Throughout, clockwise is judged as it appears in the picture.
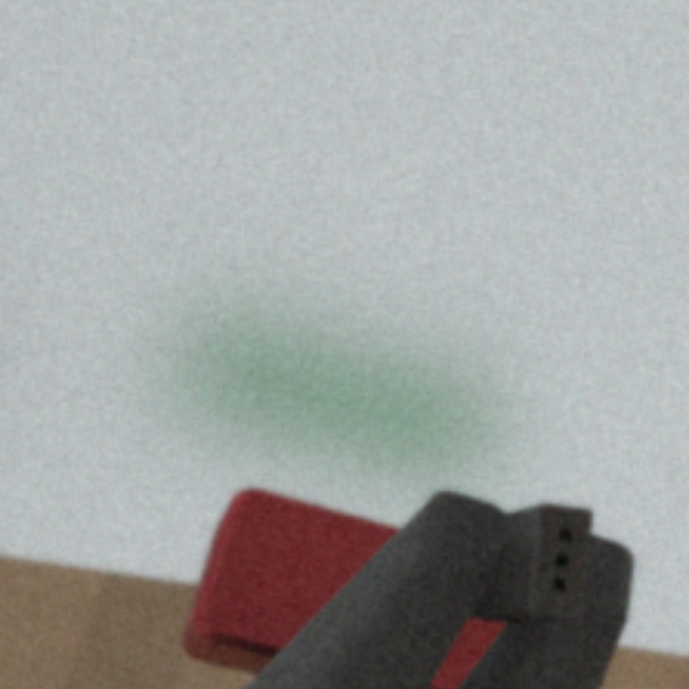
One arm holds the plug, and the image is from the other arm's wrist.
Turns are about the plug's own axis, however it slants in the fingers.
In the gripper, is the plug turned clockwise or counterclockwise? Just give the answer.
counterclockwise

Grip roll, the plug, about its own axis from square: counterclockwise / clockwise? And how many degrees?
9 degrees counterclockwise

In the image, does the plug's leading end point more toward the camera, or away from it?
toward
